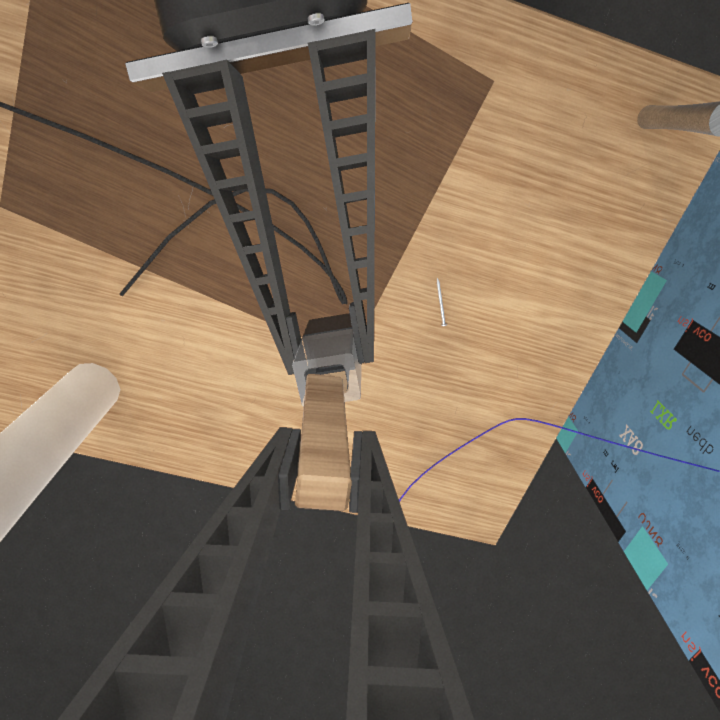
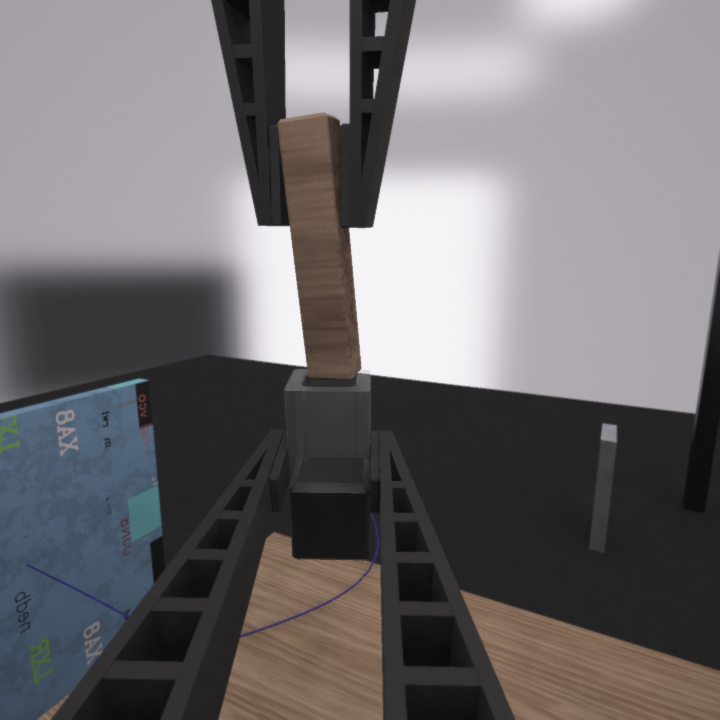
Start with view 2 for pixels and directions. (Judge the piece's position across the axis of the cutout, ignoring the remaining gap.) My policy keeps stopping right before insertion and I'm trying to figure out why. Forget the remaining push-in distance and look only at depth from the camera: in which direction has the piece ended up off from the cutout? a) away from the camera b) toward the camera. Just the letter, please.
a
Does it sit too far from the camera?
Yes.
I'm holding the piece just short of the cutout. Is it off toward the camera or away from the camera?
It's off away from the camera.
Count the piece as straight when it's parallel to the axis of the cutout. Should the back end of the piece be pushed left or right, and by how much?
Right, 5°
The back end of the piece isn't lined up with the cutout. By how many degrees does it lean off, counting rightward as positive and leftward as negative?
-5°
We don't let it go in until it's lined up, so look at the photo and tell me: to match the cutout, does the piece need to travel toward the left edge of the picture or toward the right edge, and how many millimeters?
Toward the left edge, 1 mm
